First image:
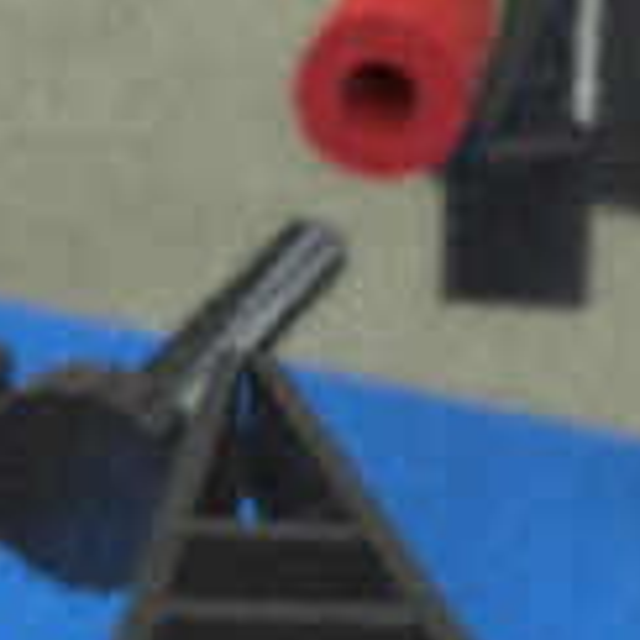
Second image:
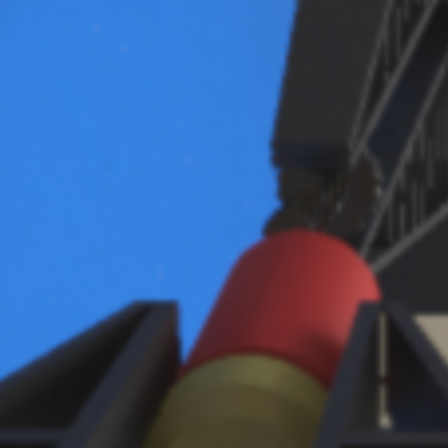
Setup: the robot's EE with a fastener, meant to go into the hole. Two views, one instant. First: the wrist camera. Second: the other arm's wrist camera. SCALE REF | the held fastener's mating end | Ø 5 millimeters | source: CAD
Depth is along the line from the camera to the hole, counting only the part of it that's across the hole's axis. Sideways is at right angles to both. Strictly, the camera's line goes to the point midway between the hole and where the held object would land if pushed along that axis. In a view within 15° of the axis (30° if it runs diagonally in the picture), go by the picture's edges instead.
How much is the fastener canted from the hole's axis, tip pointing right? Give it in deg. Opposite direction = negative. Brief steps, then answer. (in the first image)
Tip at (313, 250)
30 mm back along its center line: (113, 455)
If it were straight, that would be at (210, 464)
The difference has a component of 91.6 px left
At about 19.24 px/mm, that's 91.6 / 19.24 = 4.8 mm
Its tail end leans asin(4.8 / 30) = 9° that way, so its tip points right
Answer: +9
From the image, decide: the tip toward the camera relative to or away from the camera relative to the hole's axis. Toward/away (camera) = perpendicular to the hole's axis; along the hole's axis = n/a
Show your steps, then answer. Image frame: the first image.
The first image: tip at (313, 250), hole at (379, 98)
The second image: tip at (287, 235), hole at (301, 305)
Let g be the gap along the axis, d the offset away from the first image's camera, and s the offset to the right in the first image
s ≈ 0.5 mm
In the first image it looks 10.8 mm out along the axis: 0.34 g + 0.94 d = 10.8
In the second image it looks 5.7 mm out along the axis: 0.4 g - 0.64 d + 0.65 s = 5.7
Solving: g = 20.2 mm, d = 4.2 mm
Answer: away
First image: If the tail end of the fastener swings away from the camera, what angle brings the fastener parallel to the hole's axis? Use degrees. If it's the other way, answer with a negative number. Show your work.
Tip at (313, 250)
30 mm back along its center line: (113, 455)
If it were straight, that would be at (210, 464)
The difference has a component of 38.1 px away from the camera
At about 16.68 px/mm, that's 38.1 / 16.68 = 2.3 mm
Its tail end leans asin(2.3 / 30) = 4° that way, so its tip points toward the camera
Answer: -4
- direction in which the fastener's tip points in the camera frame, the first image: [0.29, -0.34, 0.89]
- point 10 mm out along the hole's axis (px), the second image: (317, 261)
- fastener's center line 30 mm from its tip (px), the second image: (326, 189)
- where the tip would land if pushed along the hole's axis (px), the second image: (251, 319)
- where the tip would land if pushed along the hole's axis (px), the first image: (361, 150)
